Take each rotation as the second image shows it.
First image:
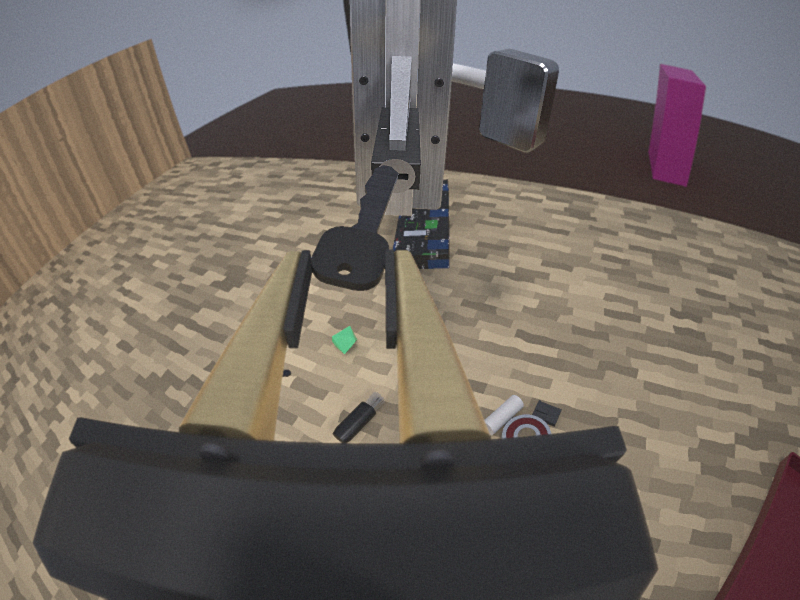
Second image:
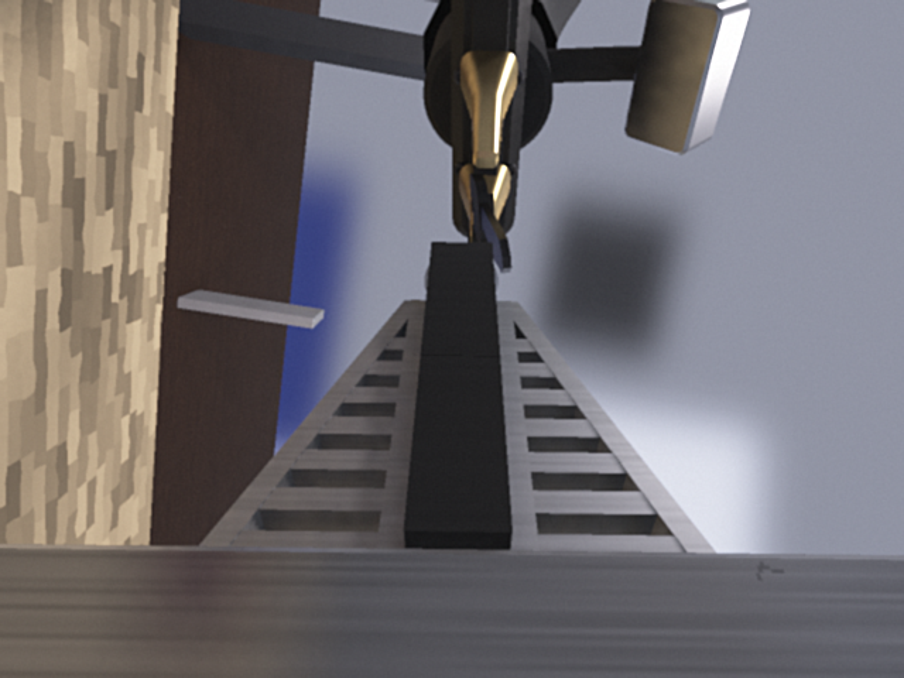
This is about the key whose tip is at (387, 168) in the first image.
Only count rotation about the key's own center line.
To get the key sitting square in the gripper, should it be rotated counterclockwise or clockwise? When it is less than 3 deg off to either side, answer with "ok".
clockwise
